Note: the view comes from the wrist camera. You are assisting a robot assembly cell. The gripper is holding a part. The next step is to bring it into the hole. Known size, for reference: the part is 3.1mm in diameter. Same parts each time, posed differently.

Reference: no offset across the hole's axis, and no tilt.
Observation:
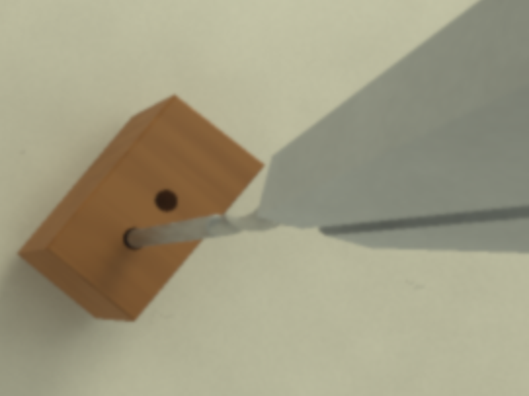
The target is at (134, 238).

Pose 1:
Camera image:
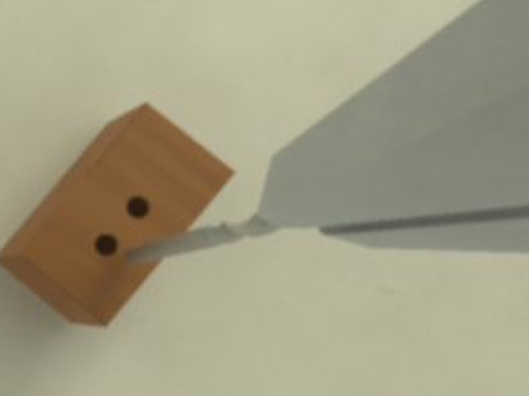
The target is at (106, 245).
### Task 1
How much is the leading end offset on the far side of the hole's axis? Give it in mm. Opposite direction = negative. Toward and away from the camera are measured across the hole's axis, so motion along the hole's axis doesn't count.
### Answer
3

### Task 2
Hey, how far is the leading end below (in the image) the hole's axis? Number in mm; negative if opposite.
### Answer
2

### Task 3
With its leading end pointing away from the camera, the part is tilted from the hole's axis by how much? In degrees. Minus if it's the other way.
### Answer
-2

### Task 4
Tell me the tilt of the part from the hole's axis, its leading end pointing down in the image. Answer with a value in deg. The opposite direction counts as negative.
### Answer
3
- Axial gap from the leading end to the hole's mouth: 2 mm

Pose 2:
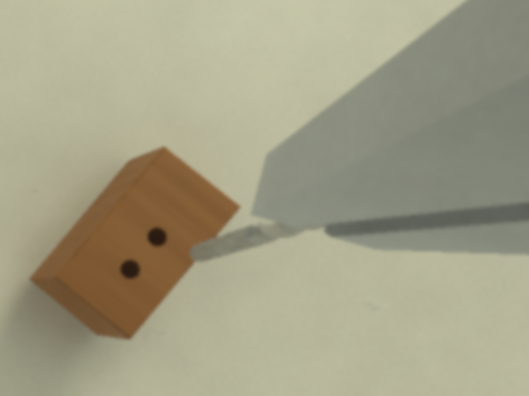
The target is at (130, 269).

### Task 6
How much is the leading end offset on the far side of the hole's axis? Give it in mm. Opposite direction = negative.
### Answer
1

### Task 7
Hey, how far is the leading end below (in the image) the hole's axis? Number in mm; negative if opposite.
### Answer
-2

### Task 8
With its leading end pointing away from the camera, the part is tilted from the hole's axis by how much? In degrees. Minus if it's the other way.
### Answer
11

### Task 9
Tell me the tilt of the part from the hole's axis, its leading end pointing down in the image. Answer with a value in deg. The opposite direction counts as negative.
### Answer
4
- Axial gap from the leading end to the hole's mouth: 27 mm

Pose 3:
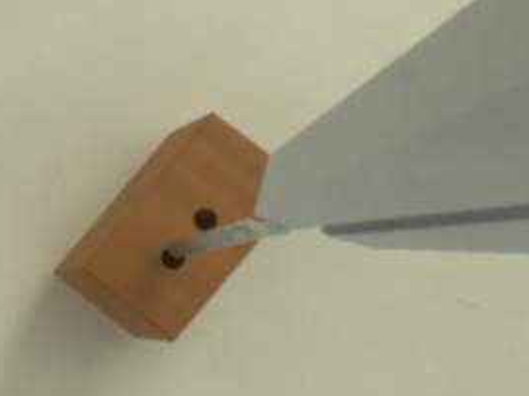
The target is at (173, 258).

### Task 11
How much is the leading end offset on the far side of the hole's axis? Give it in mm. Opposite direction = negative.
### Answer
1

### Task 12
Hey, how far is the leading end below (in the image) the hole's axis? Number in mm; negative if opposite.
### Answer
-2

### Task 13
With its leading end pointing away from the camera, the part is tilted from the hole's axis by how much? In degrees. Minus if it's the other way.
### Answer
5

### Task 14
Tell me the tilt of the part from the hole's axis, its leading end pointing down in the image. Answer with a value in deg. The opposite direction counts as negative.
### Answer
2
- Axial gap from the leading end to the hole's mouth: 0 mm

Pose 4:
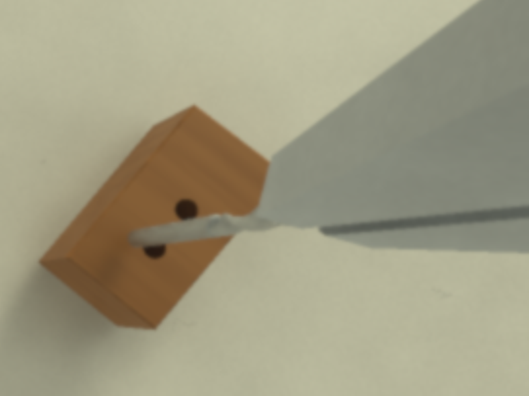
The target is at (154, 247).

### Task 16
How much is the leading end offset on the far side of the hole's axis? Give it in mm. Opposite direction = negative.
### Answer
-4

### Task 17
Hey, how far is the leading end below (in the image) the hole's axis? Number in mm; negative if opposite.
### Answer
-2

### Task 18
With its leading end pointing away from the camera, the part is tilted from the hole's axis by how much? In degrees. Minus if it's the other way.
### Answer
-2

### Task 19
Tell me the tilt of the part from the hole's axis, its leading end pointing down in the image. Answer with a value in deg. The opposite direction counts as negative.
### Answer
-1
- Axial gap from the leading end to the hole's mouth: 2 mm

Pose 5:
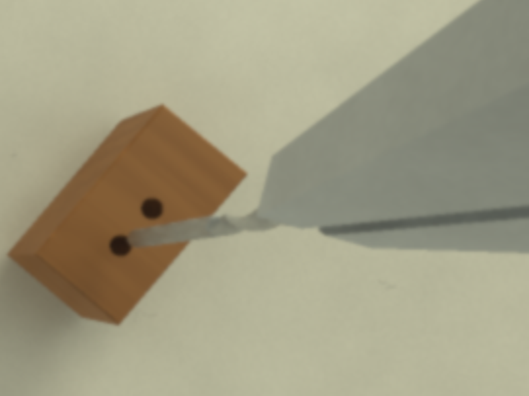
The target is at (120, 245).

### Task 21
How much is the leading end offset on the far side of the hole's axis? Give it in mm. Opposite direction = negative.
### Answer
0

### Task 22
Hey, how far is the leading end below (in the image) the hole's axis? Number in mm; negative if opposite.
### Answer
-1

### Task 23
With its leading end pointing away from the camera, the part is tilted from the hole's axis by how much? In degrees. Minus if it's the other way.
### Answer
1

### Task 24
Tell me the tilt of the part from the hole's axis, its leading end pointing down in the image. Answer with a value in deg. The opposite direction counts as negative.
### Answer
3
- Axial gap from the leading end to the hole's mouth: 5 mm

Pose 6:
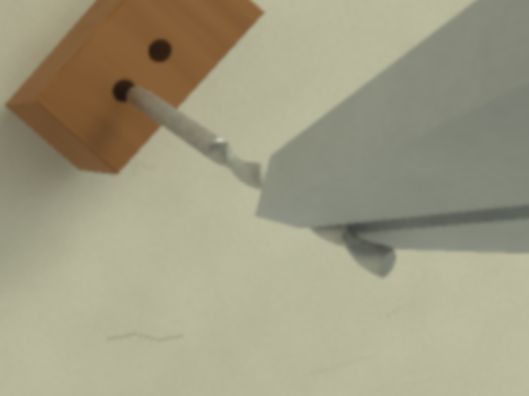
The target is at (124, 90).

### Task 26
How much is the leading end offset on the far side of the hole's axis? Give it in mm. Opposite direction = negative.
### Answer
1

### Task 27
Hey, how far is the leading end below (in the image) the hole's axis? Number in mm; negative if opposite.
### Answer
1

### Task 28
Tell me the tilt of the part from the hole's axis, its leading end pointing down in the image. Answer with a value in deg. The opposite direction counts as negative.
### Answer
-19
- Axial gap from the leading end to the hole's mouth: 3 mm

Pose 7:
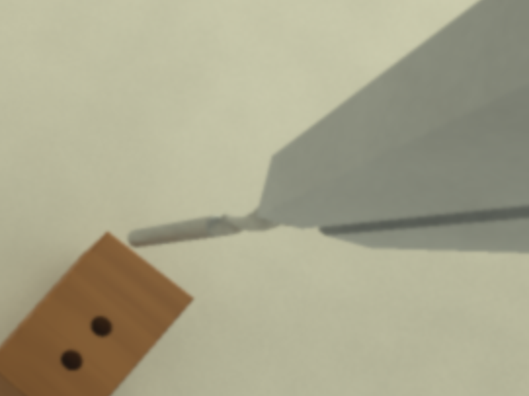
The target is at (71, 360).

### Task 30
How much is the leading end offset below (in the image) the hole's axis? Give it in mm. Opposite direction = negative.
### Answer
-19

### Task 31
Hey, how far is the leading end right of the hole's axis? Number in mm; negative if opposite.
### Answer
9

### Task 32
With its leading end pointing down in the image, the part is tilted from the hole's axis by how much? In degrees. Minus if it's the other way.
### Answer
-12

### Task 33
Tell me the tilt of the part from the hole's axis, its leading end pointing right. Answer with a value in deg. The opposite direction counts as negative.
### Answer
-3
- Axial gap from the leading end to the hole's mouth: 16 mm
